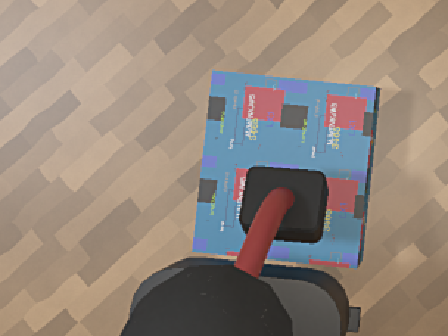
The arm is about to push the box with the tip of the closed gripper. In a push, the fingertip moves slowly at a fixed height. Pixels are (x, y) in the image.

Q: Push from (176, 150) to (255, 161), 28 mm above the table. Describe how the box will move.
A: It slides along with almost no turn.
